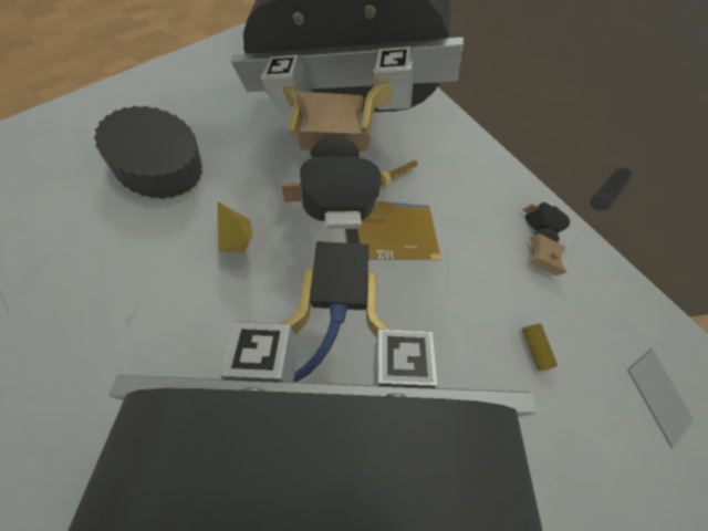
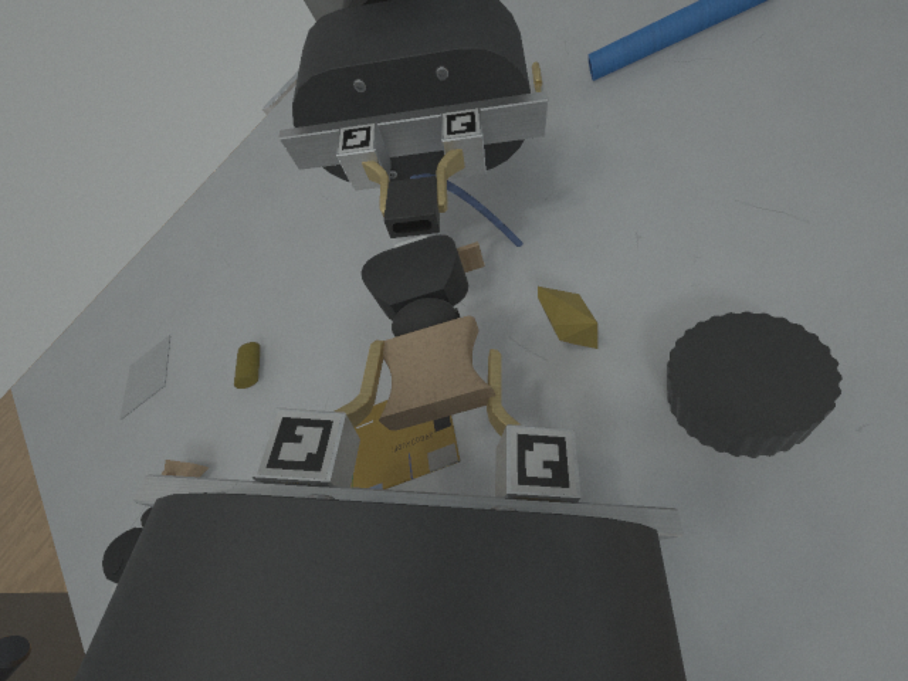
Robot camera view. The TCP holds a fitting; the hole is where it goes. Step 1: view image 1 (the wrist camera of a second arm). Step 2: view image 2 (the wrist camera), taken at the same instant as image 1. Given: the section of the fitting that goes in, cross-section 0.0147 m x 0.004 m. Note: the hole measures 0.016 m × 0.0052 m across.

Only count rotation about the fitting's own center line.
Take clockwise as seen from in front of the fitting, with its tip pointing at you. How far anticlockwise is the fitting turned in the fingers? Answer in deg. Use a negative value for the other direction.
-17

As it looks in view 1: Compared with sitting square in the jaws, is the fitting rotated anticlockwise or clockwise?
Clockwise

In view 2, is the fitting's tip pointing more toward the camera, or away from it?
Away
